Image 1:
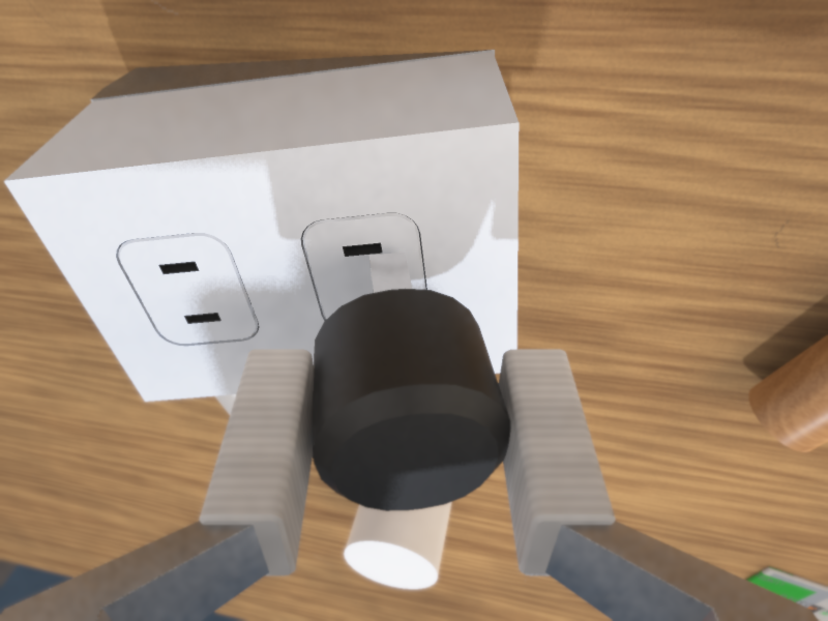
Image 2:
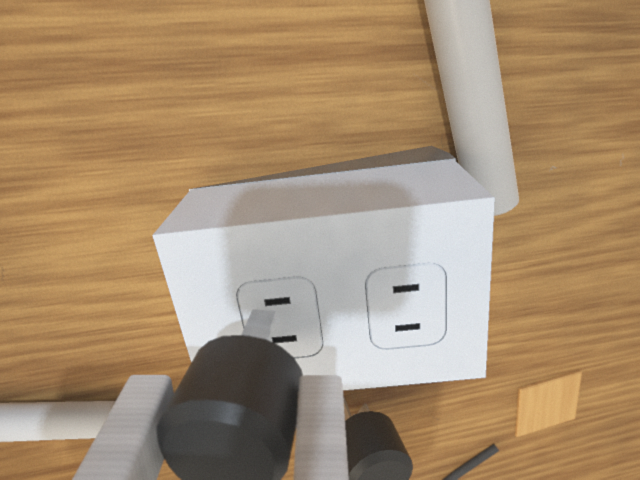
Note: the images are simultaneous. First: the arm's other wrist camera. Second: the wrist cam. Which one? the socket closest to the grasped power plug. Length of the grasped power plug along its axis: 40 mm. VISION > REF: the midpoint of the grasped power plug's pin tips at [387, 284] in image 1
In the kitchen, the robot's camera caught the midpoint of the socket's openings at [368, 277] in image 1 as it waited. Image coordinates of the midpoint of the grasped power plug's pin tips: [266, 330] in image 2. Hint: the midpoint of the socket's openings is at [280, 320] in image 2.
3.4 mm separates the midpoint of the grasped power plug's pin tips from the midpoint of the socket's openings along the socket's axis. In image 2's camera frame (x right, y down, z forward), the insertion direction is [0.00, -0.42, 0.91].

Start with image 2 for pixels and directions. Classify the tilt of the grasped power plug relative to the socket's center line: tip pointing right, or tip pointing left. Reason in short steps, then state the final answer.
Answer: Tip at [266, 330]
30 mm back along its center line: [233, 419]
If it were straight, that would be at [250, 418]
The difference has a component of 16.5 px left
At about 4.79 px/mm, that's 16.5 / 4.79 = 3.4 mm
Its tail end leans asin(3.4 / 30) = 7° that way, so its tip points right
Answer: Right
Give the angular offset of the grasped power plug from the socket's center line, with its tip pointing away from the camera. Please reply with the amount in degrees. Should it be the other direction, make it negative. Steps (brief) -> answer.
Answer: Tip at [266, 330]
30 mm back along its center line: [233, 419]
If it were straight, that would be at [250, 418]
The difference has a component of 4.3 px away from the camera
At about 3.49 px/mm, that's 4.3 / 3.49 = 1.2 mm
Its tail end leans asin(1.2 / 30) = 2° that way, so its tip points towards the camera
Answer: -2
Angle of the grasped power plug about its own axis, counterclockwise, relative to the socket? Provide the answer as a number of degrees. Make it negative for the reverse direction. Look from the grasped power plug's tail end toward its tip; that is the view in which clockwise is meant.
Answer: -7
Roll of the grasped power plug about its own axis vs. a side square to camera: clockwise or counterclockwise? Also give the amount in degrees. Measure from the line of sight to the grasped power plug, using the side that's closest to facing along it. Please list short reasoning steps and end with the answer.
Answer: Across its tip, its midline runs from [254, 330] to [277, 331]
Square to the camera, that would run from [255, 327] to [276, 334]
So it's rolled about 19° counterclockwise
Answer: Counterclockwise, 19 deg
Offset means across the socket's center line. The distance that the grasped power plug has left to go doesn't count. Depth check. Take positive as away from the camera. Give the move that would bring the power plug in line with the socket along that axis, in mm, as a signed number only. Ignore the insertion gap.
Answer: -1.5
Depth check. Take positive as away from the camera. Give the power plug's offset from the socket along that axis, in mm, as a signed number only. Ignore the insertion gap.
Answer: +1.5
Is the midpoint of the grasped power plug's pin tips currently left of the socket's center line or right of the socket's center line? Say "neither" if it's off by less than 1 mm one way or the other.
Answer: Left
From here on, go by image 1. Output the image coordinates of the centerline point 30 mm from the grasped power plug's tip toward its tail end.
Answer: [407, 409]
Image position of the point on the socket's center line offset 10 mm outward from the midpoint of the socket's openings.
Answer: [365, 311]
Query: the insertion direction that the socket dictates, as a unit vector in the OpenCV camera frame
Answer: [0.00, -0.65, 0.76]
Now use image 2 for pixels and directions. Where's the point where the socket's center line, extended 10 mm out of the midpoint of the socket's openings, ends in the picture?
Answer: [277, 343]
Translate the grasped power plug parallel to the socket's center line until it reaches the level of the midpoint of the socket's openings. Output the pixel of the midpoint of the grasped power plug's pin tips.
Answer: [267, 323]
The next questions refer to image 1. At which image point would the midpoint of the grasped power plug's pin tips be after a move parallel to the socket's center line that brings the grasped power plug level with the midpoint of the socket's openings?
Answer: [388, 273]
